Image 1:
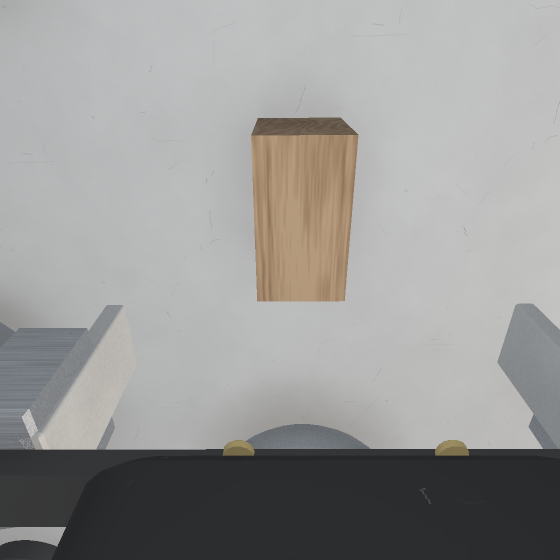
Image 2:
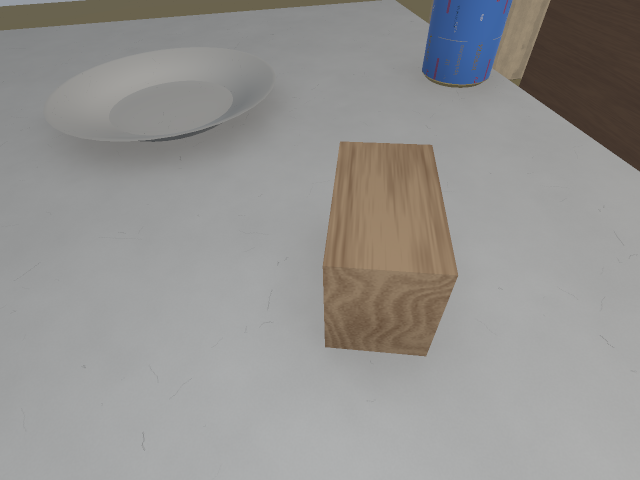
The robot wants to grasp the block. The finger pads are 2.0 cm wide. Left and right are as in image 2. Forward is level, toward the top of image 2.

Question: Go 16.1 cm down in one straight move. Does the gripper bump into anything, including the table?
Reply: Yes.
